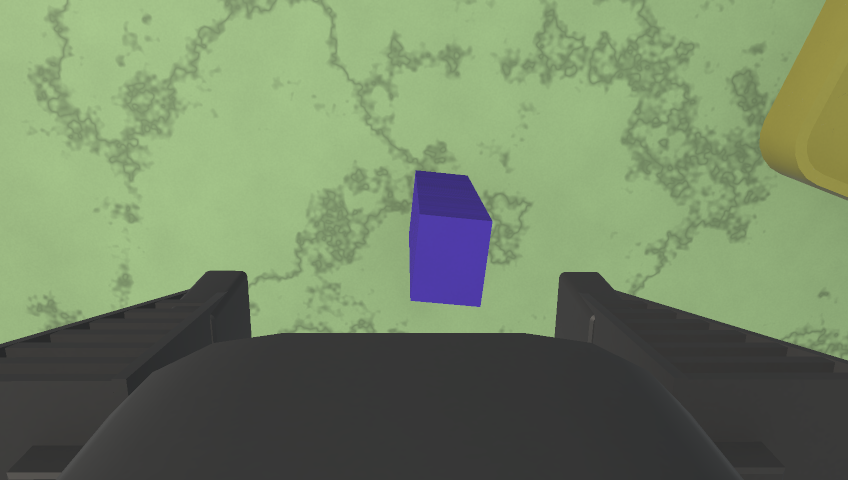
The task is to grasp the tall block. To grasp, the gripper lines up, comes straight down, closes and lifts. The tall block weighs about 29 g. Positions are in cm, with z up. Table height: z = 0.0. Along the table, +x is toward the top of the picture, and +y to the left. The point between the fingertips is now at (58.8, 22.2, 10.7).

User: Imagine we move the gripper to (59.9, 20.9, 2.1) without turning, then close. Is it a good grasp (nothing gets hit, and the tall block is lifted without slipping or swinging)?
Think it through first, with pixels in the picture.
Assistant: Open fingertips: (349, 183) and (537, 184)
Their height above the table: 2.1 cm
Way in: clear.
The fingers overlap it by 4.7 cm from their tips.
Width at the pads: 1.9 cm
Once gripped, the pads press on it head-on.
Weight: about 29 g
Center of mass: (443, 228), 1.0 cm horizontally from the middle of where it's gripped
The pads can hold that.
Answer: Yes
